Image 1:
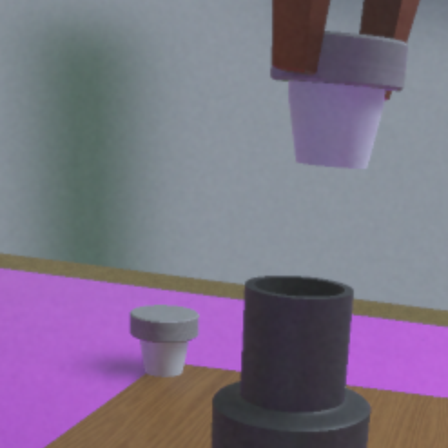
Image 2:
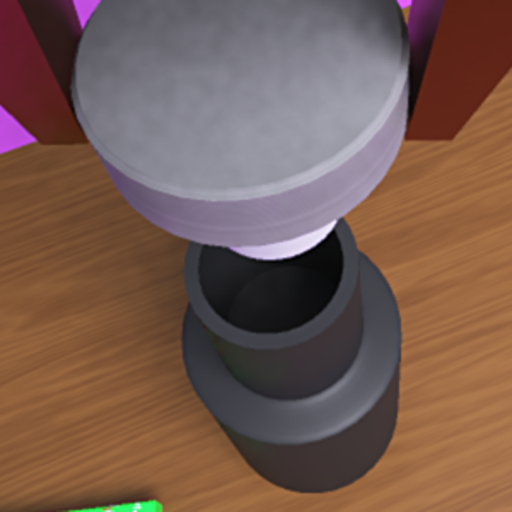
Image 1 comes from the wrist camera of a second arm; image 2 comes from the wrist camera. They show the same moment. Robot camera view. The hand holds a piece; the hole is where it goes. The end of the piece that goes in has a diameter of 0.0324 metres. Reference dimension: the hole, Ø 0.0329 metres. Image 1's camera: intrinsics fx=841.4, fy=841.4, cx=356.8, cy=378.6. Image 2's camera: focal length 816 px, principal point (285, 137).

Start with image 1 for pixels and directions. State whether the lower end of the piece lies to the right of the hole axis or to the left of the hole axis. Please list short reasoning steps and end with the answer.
Bottom at (331, 164), hole at (299, 286)
Gap along the axis ≈ 43.5 mm
Pushed straight in, it lands at (322, 287)
Its miss has a component of 22.9 px to the right
Scale that way ≈ 2.76 px/mm
Offset = 22.9 / 2.76 = 8.3 mm
=> right

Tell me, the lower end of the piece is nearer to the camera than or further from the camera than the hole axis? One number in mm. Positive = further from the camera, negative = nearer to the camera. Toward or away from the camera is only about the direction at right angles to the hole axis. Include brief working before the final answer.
Image 1: bottom at (331, 164), hole at (299, 286)
Image 2: bottom at (273, 193), hole at (270, 262)
Let g be the gap along the axis, d the offset away from image 1's camera, and s the offset to the right in image 1
s ≈ 8.3 mm
In image 1 it looks 42.9 mm out along the axis: 0.98 g + 0.2 d = 42.9
In image 2 it looks 3.9 mm across the axis (right is positive): 0.96 d + 0.27 s = 3.9
Solving: g = 43.4 mm, d = 1.7 mm
=> 1.7

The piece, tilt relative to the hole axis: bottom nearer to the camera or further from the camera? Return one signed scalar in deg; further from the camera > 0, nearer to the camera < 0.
0
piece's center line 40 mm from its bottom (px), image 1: (340, 41)
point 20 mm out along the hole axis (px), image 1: (303, 231)
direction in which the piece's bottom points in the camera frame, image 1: [-0.08, 0.95, 0.30]
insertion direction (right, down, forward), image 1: [-0.08, 0.95, 0.30]
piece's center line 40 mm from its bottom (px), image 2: (237, 50)
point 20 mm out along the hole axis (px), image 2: (258, 223)
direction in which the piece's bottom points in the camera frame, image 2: [0.10, 0.53, 0.84]
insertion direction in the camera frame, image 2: [0.10, 0.53, 0.84]
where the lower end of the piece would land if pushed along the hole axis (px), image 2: (296, 287)

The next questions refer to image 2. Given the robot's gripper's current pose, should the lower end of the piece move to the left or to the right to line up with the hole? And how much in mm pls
left, 4.1 mm

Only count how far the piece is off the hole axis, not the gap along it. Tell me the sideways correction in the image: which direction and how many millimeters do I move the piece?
Left, 4.1 mm

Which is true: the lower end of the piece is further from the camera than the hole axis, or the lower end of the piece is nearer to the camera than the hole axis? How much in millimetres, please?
nearer, 7.4 mm
